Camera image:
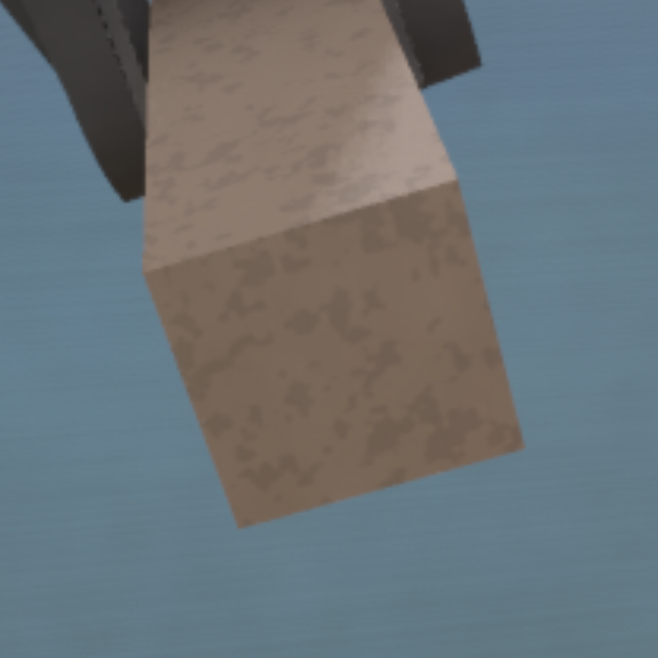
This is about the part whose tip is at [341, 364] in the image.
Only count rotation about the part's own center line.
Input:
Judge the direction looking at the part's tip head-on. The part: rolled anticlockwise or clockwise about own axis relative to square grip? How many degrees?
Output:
5° clockwise

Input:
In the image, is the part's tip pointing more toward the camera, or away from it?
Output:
toward
